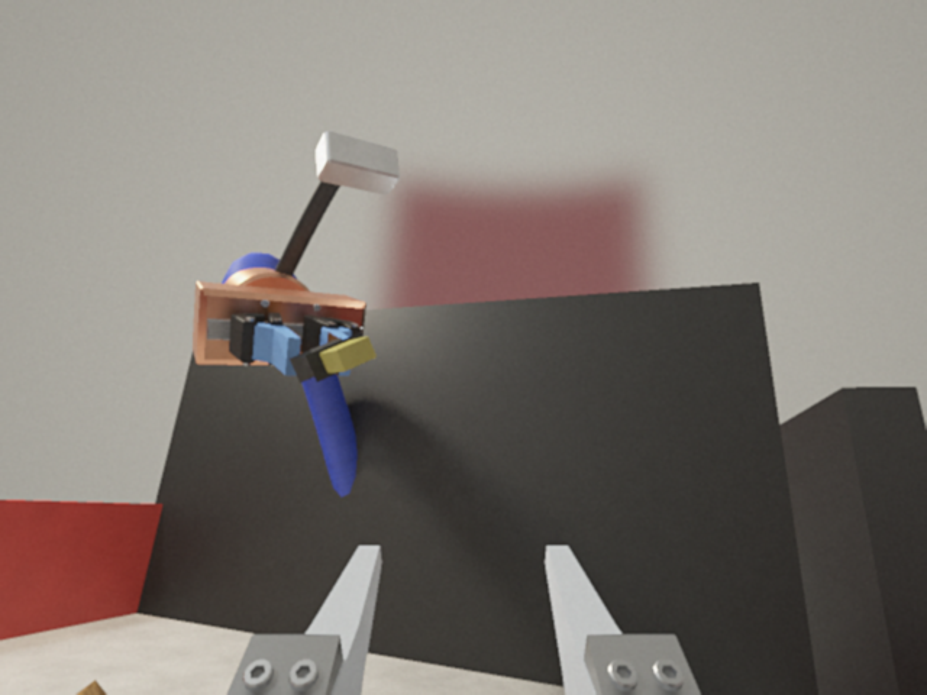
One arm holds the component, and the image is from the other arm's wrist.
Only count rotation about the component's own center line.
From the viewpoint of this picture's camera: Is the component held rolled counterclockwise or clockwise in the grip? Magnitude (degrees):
Counterclockwise, 24°
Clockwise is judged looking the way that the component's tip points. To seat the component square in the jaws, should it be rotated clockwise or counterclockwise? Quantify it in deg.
Counterclockwise, 24°
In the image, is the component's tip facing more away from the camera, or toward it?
Toward
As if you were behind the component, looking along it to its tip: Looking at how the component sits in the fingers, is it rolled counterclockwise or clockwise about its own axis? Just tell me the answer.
Clockwise
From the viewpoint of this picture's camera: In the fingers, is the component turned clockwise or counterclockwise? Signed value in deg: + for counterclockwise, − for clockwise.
24
